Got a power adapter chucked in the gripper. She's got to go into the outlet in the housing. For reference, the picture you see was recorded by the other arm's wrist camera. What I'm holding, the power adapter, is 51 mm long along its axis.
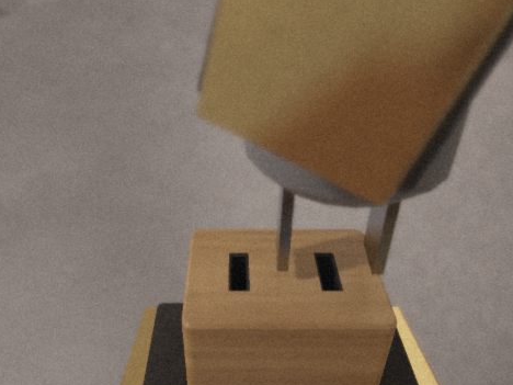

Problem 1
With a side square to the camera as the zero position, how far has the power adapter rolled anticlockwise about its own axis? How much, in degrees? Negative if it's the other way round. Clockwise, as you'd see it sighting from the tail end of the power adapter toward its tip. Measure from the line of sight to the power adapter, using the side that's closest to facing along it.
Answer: 13
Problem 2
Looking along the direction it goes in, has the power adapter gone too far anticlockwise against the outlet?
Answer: No
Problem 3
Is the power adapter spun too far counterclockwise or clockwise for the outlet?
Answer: Clockwise
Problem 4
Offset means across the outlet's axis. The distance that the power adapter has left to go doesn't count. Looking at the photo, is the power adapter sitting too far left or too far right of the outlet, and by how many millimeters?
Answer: Too far right, 5.8 mm
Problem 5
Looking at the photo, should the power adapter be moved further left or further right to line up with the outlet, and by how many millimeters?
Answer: Further left, 5.8 mm
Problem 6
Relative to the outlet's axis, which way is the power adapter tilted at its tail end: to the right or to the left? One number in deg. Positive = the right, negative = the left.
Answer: 0
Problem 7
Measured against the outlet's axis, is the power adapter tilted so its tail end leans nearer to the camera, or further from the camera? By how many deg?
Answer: 0 degrees
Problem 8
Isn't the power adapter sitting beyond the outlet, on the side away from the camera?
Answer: Yes
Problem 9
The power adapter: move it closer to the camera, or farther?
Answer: Closer
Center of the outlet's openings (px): [283, 271]
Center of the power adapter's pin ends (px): [326, 259]
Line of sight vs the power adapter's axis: 48 degrees
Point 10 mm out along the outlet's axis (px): [288, 215]
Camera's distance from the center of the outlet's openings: 6.7 cm
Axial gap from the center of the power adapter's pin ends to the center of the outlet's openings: 2.1 mm
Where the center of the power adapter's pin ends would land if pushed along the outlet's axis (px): [325, 270]
